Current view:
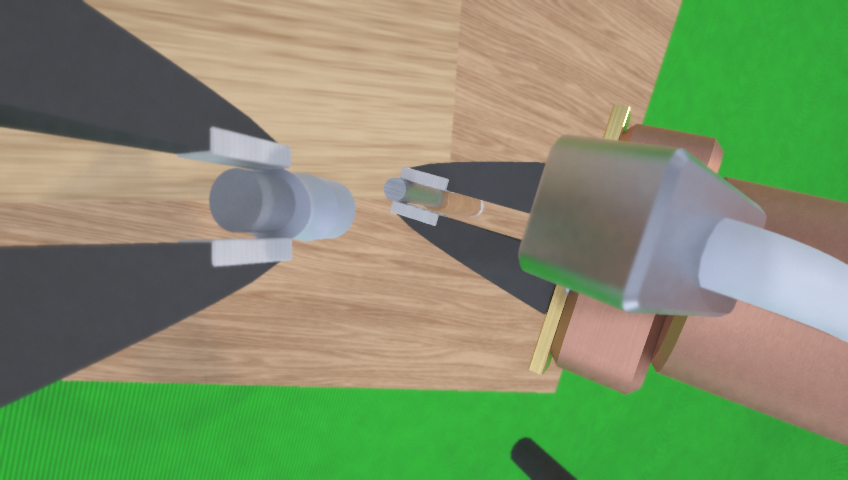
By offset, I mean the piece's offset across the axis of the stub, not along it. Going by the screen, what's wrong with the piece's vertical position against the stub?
It's low

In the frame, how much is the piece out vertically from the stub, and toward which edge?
10.7 mm, toward the bottom edge

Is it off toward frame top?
No

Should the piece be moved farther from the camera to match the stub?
Yes

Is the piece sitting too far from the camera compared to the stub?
No
